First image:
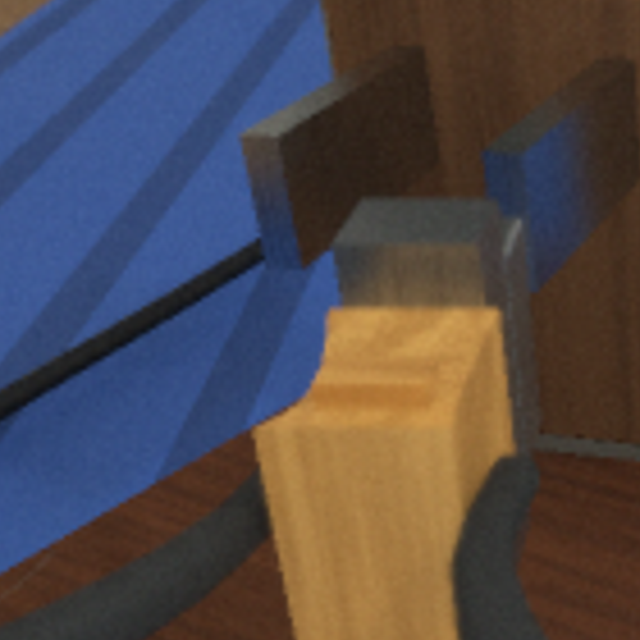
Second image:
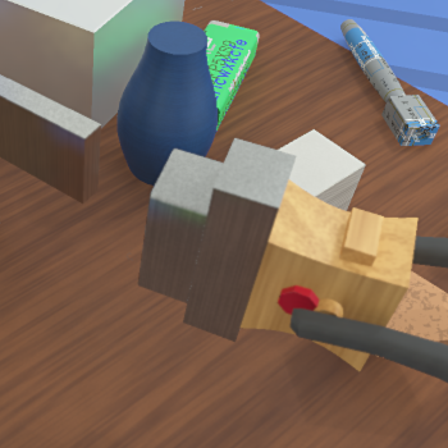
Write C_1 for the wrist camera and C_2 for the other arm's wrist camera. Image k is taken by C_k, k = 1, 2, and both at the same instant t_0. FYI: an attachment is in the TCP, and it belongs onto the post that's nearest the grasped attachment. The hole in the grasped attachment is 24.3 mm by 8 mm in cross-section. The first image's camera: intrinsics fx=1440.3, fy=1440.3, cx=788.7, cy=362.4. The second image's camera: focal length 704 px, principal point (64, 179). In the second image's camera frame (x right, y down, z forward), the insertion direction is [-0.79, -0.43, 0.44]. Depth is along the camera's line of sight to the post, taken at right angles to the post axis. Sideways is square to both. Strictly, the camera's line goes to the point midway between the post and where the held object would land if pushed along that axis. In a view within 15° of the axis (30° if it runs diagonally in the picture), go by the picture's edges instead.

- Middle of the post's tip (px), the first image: (510, 223)
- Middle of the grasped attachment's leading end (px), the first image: (470, 325)
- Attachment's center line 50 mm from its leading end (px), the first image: (385, 524)
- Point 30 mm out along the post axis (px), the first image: (422, 307)
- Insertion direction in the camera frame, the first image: [0.23, -0.46, 0.86]
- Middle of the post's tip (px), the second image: (91, 165)
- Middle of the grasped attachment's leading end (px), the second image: (155, 219)
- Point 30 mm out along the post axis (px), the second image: (195, 220)
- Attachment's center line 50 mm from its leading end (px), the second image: (363, 288)
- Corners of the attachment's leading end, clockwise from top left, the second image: (174, 146), (159, 239), (136, 287), (149, 194)
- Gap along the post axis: 19.0 mm
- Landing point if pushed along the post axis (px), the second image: (93, 185)
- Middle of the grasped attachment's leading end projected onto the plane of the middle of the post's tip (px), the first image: (522, 271)
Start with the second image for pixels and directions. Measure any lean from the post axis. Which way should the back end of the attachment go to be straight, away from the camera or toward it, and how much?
Toward the camera, 9.0 degrees.
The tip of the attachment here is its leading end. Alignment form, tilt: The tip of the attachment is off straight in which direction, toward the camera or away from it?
The tip is off straight by 9.0° toward the camera.
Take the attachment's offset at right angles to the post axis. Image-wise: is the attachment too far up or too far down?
Too far down
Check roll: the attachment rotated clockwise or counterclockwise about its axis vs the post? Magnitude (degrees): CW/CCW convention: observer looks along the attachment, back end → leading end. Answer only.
Clockwise, 0.8°
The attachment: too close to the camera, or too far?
Too far
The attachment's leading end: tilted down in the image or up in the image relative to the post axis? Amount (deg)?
Down, 10.0°
